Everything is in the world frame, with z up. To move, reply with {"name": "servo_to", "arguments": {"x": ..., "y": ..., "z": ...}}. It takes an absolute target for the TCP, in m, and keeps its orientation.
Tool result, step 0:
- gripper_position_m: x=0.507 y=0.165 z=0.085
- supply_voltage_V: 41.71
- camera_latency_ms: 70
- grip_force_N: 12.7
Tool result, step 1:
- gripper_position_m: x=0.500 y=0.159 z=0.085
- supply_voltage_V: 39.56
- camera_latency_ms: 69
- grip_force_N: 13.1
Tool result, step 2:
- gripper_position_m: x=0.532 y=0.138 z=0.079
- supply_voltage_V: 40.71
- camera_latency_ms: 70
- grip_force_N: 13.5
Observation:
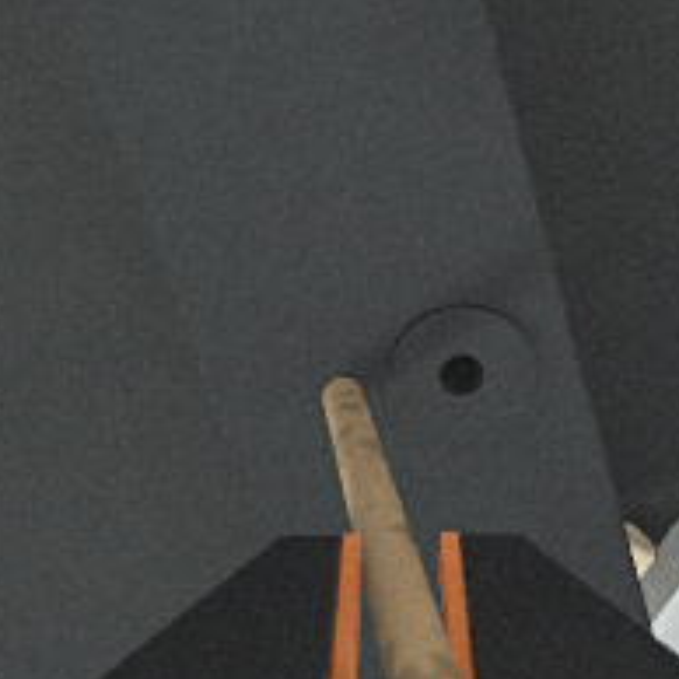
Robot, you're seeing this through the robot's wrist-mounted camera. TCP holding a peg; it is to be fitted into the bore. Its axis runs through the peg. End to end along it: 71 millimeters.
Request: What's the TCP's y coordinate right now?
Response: 0.138

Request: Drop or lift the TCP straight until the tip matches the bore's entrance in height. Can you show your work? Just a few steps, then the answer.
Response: Now at x=0.532 y=0.138 z=0.079
Move by x=0.000 y=0.000 z=-0.002
x: 0.532 + 0.000 = 0.532
y: 0.138 + 0.000 = 0.138
z: 0.079 - 0.002 = 0.077
Final answer: {"name": "servo_to", "arguments": {"x": 0.532, "y": 0.138, "z": 0.077}}

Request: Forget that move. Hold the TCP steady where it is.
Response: {"name": "servo_to", "arguments": {"x": 0.532, "y": 0.138, "z": 0.079}}
